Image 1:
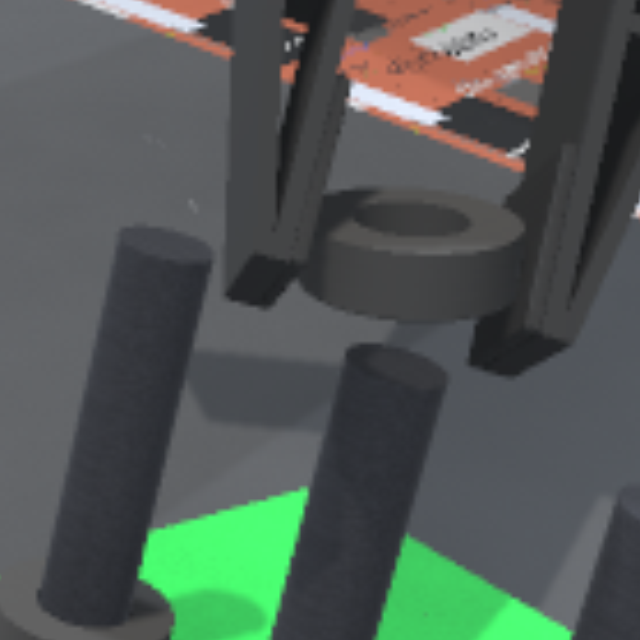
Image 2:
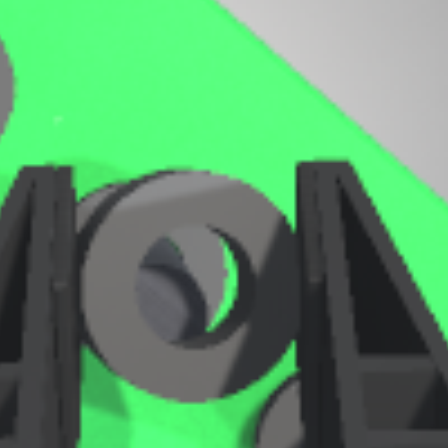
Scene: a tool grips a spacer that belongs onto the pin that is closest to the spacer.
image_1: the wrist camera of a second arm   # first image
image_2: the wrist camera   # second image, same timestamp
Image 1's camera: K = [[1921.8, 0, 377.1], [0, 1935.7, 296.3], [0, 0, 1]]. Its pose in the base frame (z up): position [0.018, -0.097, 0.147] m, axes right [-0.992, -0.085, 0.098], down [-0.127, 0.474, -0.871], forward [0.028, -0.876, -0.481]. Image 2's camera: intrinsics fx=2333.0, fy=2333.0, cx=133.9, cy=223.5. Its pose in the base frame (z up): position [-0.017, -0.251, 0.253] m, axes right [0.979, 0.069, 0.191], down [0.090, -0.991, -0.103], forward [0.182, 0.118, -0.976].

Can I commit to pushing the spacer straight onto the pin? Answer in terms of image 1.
No. Swing the spacer's tail end 11 degrees to the right and 2 degrees away from the viewer, pivoting on its leading end. Move the spacer 0.9 mm to the right and 4.1 mm away from the viewer. Then push it straight on.
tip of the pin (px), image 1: (397, 365)
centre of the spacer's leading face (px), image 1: (407, 285)
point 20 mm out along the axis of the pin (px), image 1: (459, 138)
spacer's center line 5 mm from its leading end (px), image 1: (411, 225)
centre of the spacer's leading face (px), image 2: (178, 280)
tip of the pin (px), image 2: (154, 317)
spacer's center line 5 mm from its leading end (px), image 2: (194, 286)
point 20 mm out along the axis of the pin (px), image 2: (167, 349)
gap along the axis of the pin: 8.2 mm
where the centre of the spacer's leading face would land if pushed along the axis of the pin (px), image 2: (172, 270)
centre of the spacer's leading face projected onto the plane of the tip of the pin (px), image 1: (382, 378)
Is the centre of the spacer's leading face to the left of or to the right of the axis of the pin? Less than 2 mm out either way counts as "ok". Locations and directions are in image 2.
ok
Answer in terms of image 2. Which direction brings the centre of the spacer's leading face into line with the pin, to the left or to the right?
left
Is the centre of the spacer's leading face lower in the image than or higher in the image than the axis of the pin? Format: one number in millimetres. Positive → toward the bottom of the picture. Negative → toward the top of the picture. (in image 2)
-3.9
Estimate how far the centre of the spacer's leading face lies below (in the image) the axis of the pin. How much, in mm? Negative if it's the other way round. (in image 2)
-3.9
